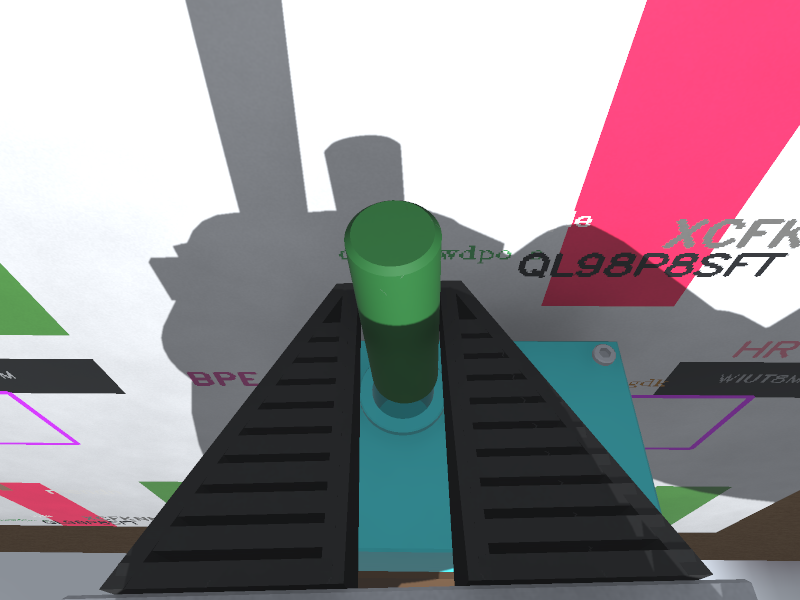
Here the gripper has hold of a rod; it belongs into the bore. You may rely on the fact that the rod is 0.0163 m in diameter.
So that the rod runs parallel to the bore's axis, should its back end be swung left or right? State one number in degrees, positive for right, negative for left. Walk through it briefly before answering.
Tip at (405, 374)
50 mm back along its center line: (394, 251)
If it were straight, that would be at (403, 240)
The difference has a component of 9.6 px left
At about 5.74 px/mm, that's 9.6 / 5.74 = 1.7 mm
Its back end leans asin(1.7 / 50) = 2° that way, so its tip points right
Answer: 2

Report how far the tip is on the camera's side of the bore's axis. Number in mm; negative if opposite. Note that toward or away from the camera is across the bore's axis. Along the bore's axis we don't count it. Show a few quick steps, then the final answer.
Tip at (405, 374), bore at (403, 389)
Gap along the axis ≈ 15.9 mm
Pushed straight in, it lands at (405, 401)
Its miss has a component of 11.9 px towards the camera
Scale that way ≈ 3.33 px/mm
Offset = 11.9 / 3.33 = 3.6 mm
Answer: 3.6

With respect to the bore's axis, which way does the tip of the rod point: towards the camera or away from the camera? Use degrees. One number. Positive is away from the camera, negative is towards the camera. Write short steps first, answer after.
If it were straight, the rod would be seen about 28° from end-on
It's seen about 25° from end-on
Its back end leans 28 - 25 = 3° towards the camera, so its tip points away from the camera
Answer: 3
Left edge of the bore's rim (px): (372, 390)
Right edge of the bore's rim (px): (433, 389)
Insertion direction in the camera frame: [0.01, 0.59, 0.81]
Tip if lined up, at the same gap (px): (402, 361)
